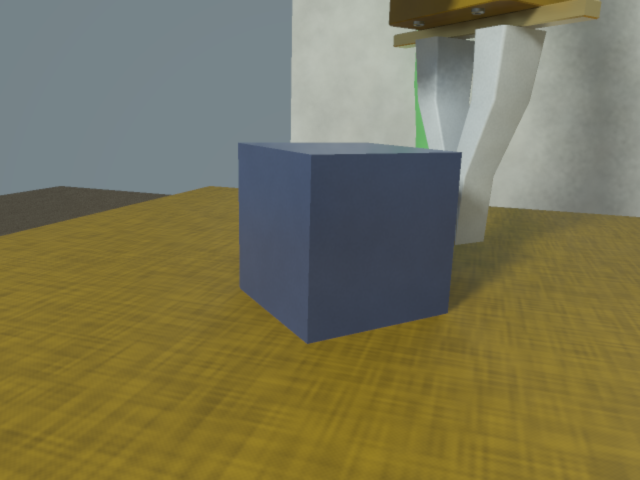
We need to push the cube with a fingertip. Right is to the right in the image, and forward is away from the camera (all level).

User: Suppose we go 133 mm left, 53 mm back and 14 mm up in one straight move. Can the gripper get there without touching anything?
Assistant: No.
